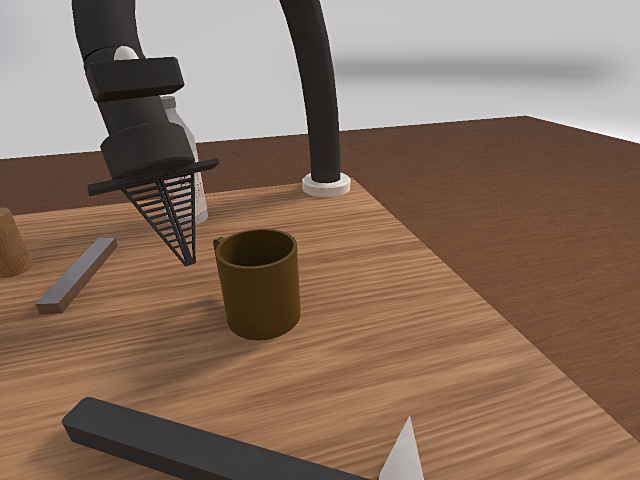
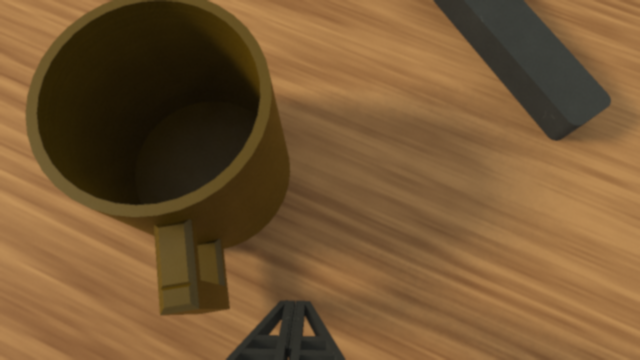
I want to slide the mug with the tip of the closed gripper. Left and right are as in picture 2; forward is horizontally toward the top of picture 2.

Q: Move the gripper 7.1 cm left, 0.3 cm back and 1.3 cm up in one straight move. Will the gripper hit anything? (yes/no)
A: yes
